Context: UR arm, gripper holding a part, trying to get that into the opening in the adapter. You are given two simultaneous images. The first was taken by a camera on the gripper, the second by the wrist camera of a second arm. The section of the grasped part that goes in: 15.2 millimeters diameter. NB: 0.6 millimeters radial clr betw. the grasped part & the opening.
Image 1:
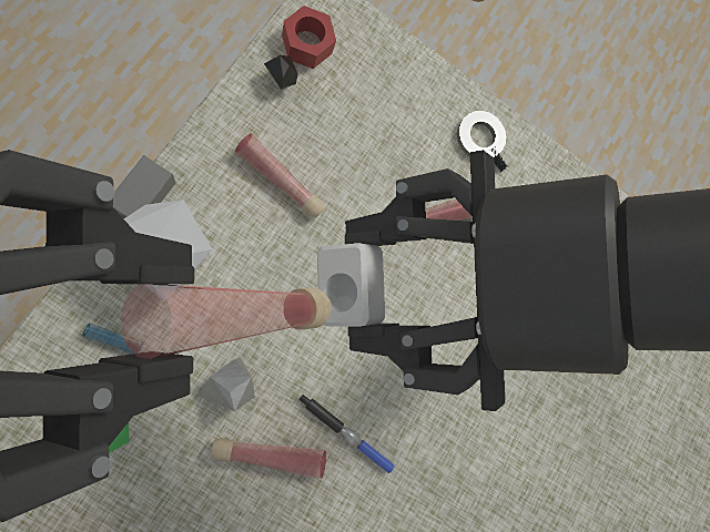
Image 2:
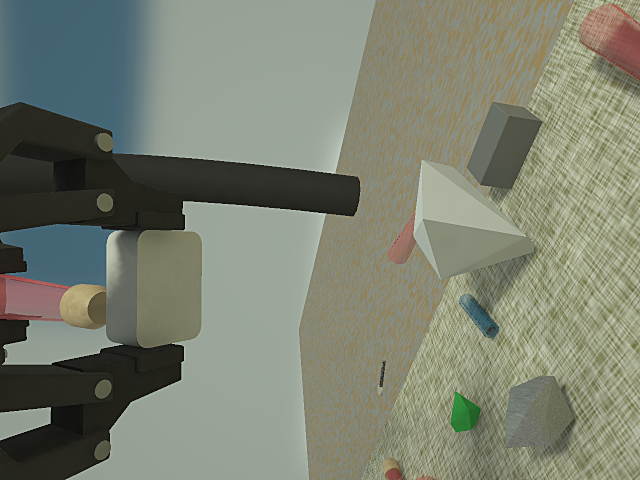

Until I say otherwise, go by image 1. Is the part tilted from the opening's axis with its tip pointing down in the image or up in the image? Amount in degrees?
0 degrees

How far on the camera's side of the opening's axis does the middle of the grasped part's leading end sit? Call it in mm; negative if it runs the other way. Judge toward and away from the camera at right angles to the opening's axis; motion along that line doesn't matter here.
0.8

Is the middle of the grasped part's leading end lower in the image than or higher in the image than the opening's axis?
Lower

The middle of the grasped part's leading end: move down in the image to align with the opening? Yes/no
No

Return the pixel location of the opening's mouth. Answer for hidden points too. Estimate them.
(340, 292)

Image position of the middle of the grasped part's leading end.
(319, 307)

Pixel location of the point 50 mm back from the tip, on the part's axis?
(228, 314)

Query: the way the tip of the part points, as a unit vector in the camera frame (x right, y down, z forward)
[0.51, 0.02, 0.86]

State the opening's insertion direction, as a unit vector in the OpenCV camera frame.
[0.51, 0.02, 0.86]

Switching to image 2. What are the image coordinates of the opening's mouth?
(137, 294)

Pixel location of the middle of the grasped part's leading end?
(102, 308)

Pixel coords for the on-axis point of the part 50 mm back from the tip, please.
(28, 299)

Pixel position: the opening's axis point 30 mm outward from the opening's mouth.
(84, 289)

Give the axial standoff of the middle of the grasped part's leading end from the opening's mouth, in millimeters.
17.1 mm

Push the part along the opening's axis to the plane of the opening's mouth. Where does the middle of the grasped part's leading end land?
(134, 311)

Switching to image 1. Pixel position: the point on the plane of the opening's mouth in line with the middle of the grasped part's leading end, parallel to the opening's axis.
(342, 305)

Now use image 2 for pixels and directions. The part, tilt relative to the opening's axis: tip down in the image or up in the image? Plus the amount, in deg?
0 degrees
